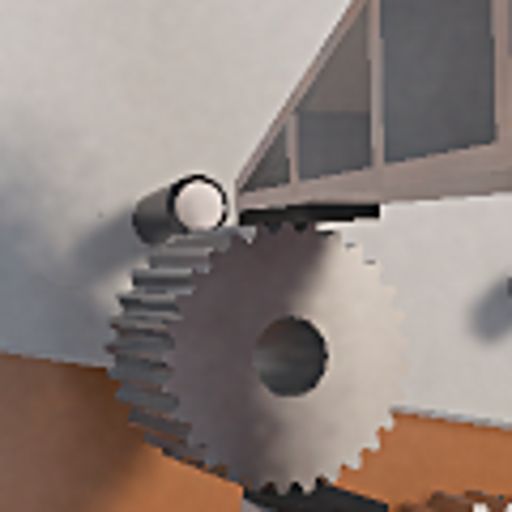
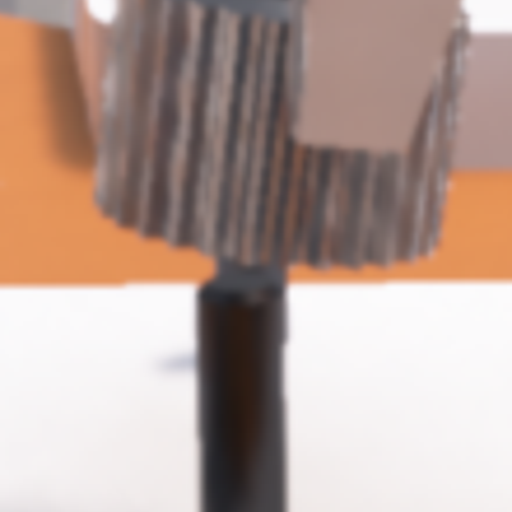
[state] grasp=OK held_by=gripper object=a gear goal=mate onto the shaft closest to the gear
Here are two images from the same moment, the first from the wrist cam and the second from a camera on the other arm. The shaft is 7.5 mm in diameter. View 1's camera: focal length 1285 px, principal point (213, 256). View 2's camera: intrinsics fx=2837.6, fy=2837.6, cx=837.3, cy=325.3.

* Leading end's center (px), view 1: (220, 347)
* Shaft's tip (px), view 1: (199, 206)
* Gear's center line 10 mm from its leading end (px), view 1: (258, 352)
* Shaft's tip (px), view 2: (239, 281)
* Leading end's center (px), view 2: (268, 220)
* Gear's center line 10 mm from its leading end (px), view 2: (284, 93)
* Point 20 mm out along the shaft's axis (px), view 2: (235, 41)
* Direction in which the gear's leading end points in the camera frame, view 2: [-0.17, 0.95, 0.26]
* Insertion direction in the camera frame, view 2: [-0.04, 0.96, 0.28]
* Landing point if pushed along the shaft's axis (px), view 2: (270, 336)
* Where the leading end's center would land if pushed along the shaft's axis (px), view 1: (200, 345)

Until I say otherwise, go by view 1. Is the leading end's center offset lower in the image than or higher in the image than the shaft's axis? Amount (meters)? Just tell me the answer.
0.016 m lower

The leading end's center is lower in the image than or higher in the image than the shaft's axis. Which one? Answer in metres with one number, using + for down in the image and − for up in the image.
+0.016

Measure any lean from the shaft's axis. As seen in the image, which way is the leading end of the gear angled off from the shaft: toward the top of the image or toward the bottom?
top

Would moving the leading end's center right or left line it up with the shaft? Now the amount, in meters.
0.000 m
